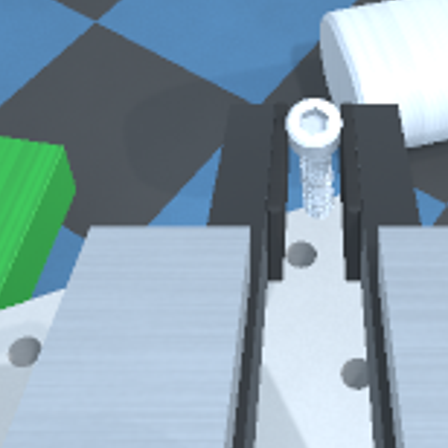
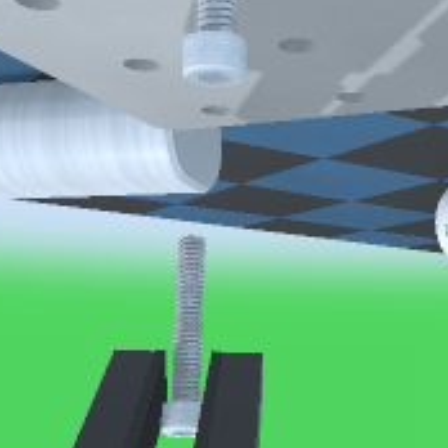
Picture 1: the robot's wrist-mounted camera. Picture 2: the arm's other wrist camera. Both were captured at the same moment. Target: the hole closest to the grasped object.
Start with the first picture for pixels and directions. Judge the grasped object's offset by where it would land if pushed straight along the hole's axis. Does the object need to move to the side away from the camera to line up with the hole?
Yes

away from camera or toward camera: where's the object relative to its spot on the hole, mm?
toward camera, 6 mm

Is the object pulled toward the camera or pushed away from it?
pulled

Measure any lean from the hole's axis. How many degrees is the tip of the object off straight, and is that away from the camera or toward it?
14°, away from the camera

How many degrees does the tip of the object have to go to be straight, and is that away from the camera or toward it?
14°, toward the camera

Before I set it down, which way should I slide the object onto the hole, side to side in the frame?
Left

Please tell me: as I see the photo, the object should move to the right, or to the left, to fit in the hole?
To the left
